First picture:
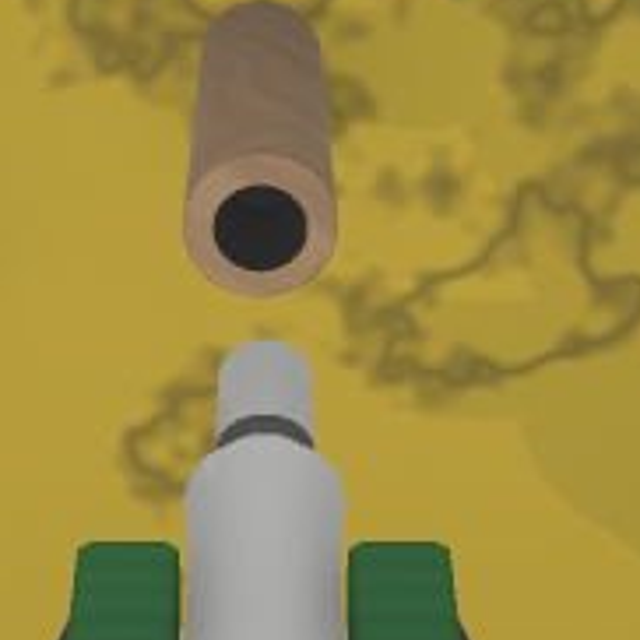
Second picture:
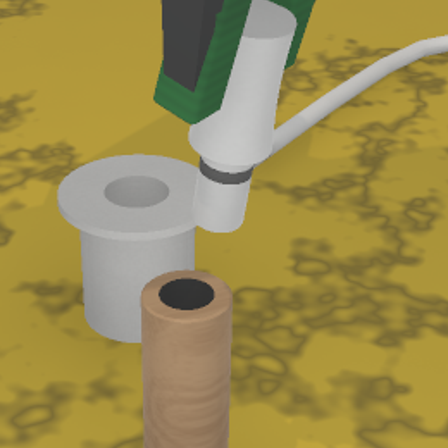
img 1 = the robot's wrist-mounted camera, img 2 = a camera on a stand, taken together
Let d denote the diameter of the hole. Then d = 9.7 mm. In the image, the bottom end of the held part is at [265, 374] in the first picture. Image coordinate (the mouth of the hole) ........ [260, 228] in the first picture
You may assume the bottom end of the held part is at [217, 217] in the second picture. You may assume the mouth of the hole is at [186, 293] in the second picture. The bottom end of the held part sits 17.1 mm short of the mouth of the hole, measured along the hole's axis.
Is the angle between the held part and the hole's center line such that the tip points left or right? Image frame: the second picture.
left
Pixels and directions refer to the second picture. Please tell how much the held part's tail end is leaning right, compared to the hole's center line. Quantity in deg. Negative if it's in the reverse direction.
7
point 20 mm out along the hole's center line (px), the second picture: [186, 192]
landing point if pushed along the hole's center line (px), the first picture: [265, 279]
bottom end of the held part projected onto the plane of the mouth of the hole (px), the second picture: [215, 303]
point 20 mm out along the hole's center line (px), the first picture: [259, 336]
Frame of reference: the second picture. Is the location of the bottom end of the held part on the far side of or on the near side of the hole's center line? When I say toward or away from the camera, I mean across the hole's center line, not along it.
near side
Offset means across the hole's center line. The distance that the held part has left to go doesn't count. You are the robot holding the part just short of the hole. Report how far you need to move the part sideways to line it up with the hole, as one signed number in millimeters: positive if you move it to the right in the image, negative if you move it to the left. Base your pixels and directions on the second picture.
-5.0 mm
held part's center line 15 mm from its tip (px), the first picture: [264, 501]
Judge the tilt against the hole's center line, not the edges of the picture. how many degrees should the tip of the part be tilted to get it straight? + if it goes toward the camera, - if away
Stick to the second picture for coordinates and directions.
+5°
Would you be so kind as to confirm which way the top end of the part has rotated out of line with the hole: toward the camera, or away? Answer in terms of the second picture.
Toward
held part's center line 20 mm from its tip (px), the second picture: [235, 112]
